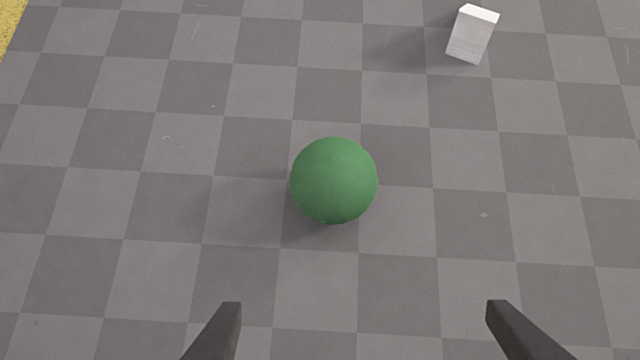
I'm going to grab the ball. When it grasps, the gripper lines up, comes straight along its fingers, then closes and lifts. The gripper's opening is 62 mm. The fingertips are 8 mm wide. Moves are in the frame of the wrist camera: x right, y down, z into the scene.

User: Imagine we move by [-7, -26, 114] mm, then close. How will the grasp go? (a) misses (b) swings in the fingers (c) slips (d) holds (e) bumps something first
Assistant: a
